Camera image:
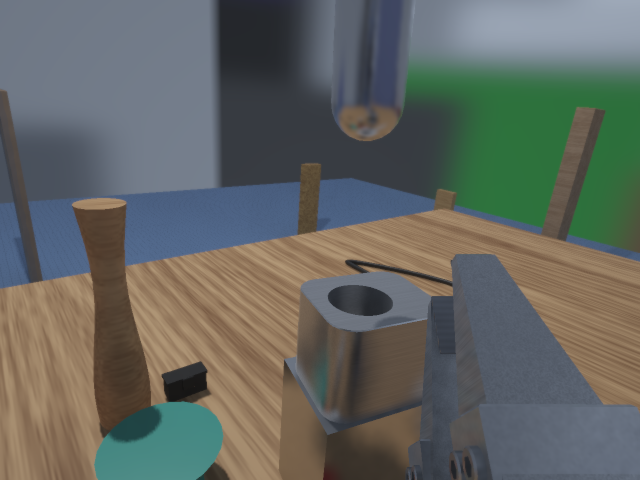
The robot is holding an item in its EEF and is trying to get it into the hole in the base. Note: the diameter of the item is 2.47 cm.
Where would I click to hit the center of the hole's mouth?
[360, 299]

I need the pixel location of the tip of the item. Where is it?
[364, 140]

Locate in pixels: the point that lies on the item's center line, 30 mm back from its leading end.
[371, 43]

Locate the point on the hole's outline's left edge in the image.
[327, 295]

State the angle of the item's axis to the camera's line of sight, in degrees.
84.6 degrees

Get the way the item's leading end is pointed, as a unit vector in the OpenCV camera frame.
[-0.04, 0.93, 0.36]

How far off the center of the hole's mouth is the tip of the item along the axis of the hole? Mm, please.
61.2 mm

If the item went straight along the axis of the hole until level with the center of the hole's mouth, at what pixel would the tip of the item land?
[347, 296]

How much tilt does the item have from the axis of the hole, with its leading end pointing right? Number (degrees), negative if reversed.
1.9

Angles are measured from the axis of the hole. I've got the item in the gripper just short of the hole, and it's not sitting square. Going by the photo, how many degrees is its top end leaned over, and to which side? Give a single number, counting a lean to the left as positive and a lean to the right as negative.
1.9°

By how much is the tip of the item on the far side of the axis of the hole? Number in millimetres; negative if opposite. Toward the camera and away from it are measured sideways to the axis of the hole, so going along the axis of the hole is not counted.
0.7
